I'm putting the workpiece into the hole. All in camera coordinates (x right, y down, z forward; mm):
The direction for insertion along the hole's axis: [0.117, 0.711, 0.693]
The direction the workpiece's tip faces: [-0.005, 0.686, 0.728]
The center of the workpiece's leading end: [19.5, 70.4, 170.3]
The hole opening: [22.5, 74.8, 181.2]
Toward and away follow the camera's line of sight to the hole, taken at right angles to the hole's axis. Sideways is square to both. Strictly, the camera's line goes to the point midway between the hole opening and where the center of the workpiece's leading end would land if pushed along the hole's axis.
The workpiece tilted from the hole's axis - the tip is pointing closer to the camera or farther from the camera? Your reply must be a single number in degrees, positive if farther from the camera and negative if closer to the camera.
2.4
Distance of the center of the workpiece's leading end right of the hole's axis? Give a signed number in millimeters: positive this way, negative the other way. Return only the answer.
-1.7
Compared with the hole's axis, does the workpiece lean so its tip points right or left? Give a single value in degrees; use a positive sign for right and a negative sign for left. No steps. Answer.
-7.0
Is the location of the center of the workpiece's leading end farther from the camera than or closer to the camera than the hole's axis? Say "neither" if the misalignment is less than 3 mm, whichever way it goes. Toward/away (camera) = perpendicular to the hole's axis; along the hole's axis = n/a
closer
